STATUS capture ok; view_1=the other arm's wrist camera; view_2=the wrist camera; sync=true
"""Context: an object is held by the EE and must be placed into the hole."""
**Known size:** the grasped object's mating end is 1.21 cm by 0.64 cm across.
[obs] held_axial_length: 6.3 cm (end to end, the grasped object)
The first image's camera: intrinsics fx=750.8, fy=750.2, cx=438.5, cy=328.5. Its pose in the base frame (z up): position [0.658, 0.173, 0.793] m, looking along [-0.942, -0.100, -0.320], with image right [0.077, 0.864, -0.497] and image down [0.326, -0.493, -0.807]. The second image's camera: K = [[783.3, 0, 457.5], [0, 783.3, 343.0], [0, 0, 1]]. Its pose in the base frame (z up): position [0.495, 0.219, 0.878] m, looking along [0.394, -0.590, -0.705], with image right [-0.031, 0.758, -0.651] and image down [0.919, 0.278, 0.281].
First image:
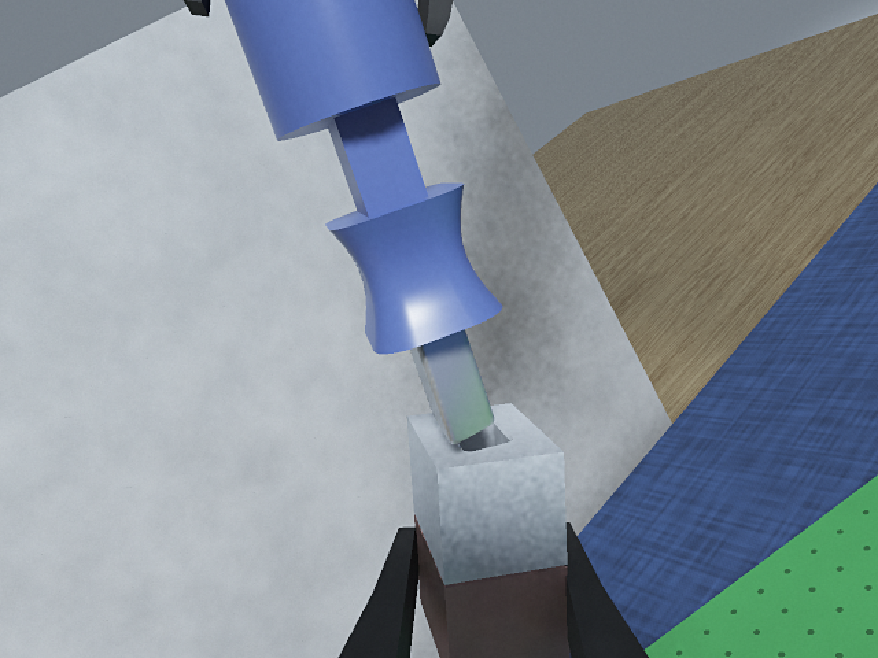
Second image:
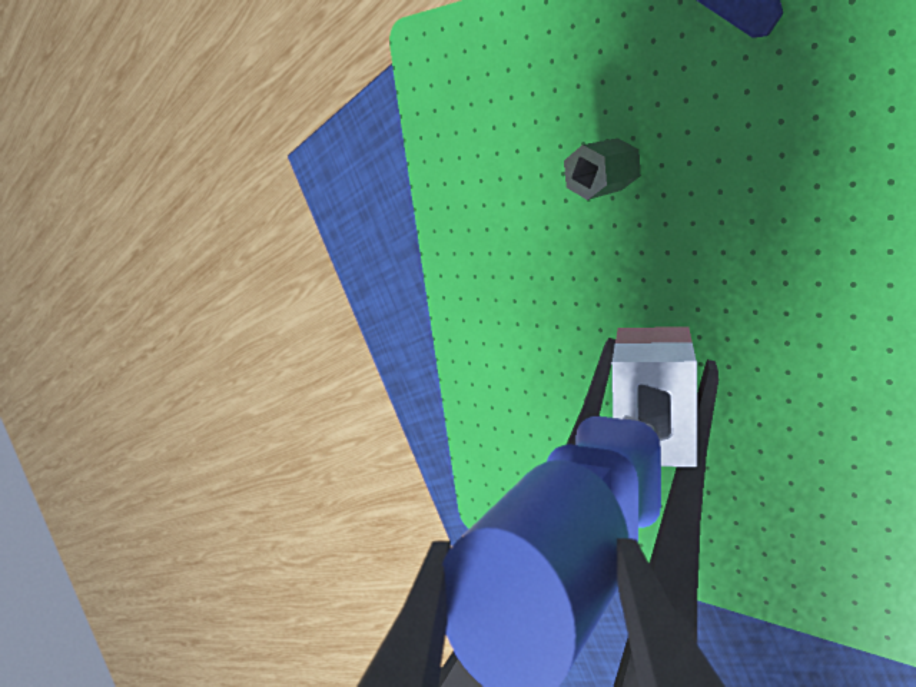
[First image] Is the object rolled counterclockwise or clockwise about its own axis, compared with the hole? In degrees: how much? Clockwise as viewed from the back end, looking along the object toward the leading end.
clockwise, 1 degree
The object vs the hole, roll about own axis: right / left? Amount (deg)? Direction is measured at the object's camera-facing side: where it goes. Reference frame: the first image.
left, 1 degree
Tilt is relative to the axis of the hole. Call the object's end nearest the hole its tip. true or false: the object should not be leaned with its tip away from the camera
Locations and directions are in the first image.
true
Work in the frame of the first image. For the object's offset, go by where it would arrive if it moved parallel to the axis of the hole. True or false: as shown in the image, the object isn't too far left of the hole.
False
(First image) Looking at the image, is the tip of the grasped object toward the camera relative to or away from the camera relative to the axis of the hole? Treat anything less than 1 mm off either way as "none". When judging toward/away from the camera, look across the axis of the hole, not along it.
toward
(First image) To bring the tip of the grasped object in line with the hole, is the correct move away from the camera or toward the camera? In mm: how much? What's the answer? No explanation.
away, 5.5 mm
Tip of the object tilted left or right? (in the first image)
Right
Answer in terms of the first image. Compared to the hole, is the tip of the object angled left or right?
Right.
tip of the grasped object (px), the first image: (464, 421)
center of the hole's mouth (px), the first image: (478, 432)
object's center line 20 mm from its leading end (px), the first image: (413, 273)
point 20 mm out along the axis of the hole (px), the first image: (470, 285)
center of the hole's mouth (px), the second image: (654, 414)
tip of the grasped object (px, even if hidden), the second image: (639, 444)
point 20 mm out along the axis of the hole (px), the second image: (655, 452)
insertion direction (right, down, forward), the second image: [0.23, -0.24, 0.94]
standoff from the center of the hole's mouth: 3.5 mm
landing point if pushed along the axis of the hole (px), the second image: (639, 438)
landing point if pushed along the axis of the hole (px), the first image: (466, 447)
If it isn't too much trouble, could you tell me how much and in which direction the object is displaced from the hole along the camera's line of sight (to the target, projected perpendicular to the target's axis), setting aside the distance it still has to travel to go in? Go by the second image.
5.1 mm away from the camera
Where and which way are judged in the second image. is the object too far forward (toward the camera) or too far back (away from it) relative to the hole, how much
too far back, 5.1 mm
